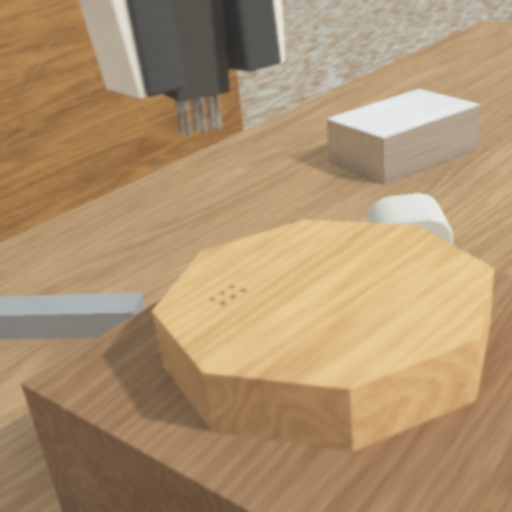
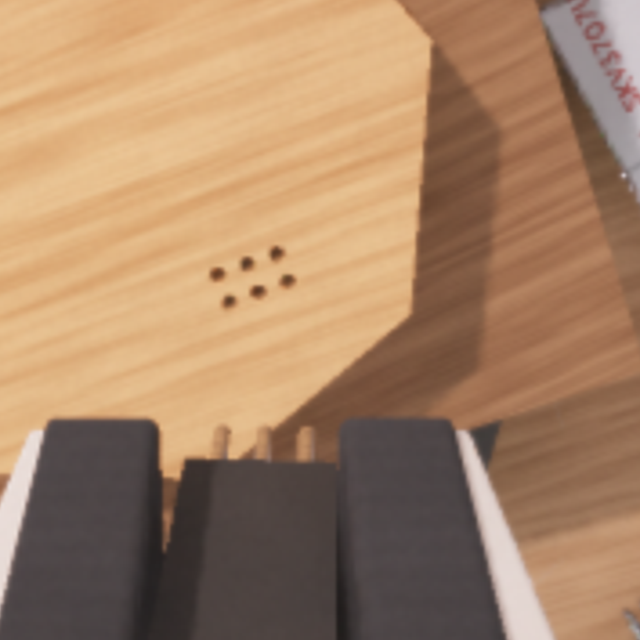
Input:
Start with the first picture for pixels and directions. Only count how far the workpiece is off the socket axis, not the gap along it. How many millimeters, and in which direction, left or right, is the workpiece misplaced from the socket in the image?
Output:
1 mm, left
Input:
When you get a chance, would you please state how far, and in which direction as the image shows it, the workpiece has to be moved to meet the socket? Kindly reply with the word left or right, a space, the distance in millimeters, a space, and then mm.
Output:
right 1 mm
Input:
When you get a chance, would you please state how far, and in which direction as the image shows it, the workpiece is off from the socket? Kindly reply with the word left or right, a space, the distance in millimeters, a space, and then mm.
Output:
left 1 mm
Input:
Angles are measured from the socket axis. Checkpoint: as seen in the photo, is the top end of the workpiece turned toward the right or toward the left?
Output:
right
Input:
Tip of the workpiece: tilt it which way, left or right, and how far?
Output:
2° to the right
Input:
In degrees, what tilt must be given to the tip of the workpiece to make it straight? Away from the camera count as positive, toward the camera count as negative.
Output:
+3°
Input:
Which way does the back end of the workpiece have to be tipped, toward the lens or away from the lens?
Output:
Toward the lens
